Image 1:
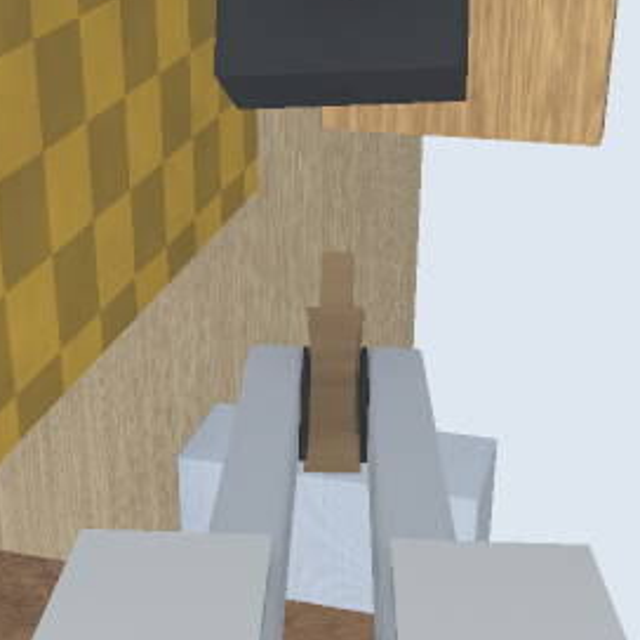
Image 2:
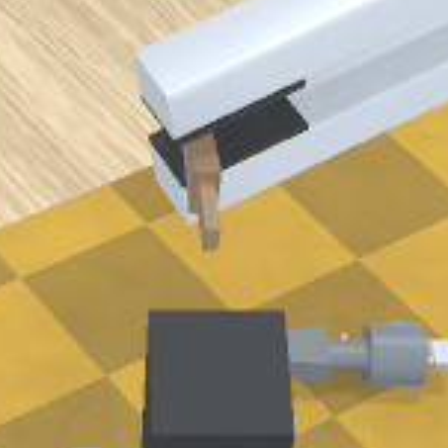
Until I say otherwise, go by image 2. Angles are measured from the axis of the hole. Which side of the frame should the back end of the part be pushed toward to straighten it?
Right
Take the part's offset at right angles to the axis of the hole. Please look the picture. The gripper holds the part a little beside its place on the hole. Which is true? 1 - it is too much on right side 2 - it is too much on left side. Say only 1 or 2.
1
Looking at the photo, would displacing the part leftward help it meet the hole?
Yes
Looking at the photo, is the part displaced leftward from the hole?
No
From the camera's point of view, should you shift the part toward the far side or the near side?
The far side
